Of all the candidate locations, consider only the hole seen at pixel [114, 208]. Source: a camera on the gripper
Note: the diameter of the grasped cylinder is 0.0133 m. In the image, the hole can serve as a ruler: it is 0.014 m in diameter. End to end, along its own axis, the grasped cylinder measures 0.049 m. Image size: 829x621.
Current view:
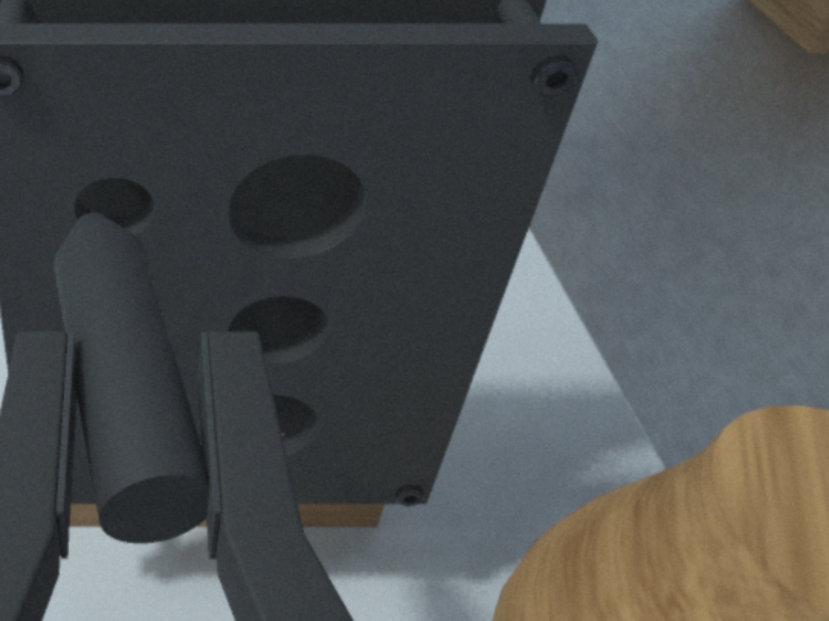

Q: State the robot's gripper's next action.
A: Swing the grasped cylinder's rear end 11° left, pivoting on its leading end. Move the grasped cylinder 3.6 mm right and 12.1 mm farther from the camera. Then slide it straight in.
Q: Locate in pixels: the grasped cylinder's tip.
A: [91, 225]
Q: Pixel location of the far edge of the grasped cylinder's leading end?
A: [91, 236]
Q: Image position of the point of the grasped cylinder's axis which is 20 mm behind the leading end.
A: [113, 321]
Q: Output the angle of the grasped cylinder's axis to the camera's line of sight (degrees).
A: 42
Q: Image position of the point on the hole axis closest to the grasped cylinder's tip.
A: [112, 282]
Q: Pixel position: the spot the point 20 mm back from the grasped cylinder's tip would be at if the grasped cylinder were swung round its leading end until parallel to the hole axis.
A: [86, 324]
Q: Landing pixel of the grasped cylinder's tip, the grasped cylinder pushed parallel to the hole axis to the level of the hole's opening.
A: [95, 152]
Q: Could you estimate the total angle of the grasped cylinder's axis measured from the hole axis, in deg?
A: 11
